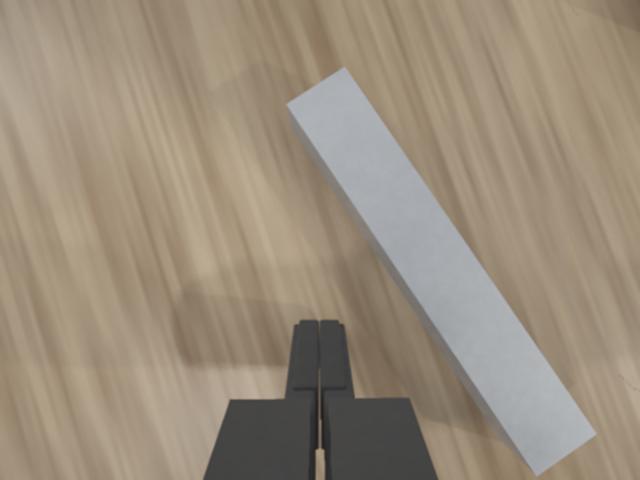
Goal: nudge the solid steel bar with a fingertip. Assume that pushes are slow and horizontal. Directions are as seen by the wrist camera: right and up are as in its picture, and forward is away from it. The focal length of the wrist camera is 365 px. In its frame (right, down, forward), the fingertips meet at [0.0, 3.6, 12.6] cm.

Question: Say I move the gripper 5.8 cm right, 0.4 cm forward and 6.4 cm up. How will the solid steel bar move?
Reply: It slides, and turns clockwise by about 35° (seen from above).

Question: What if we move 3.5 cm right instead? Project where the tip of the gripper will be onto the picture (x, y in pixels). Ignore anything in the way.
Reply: [422, 345]
